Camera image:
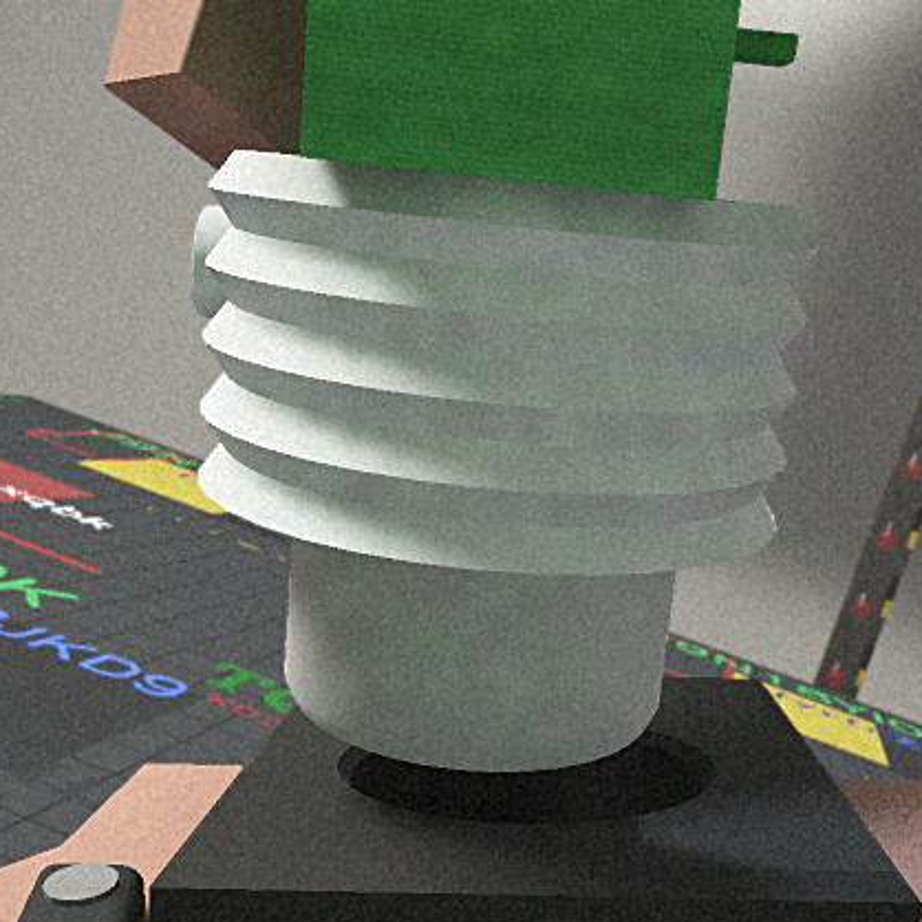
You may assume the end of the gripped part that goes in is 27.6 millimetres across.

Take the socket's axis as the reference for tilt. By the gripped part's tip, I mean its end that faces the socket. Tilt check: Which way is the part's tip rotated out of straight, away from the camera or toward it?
The tip is rotated 9° away from the camera.
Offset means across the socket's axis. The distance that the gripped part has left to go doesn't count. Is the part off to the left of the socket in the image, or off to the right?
It's off to the left.
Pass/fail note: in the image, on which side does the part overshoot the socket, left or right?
Left
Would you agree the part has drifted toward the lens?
Yes
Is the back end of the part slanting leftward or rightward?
It slants rightward.
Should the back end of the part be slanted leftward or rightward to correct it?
It should be slanted leftward.
